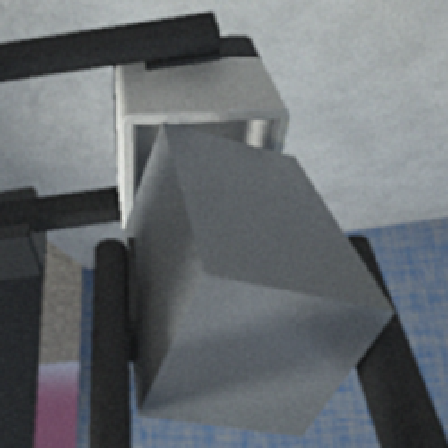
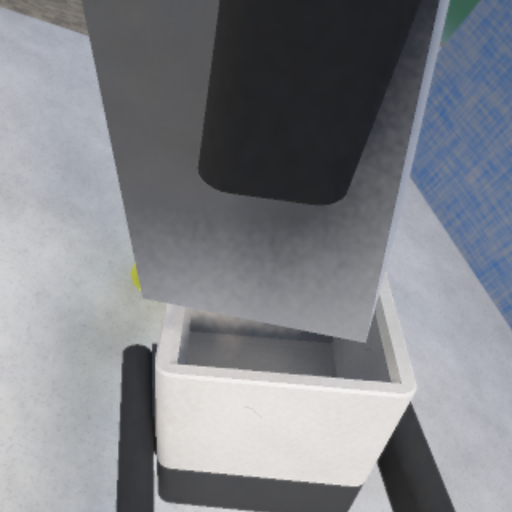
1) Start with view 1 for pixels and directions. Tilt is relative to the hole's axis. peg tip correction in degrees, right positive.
2.1
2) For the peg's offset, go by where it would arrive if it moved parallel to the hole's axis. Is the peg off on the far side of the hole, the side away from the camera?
No
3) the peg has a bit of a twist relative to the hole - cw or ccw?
cw
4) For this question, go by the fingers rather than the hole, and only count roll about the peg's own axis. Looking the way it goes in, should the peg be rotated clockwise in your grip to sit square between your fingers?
No
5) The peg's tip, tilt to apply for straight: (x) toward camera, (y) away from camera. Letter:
x
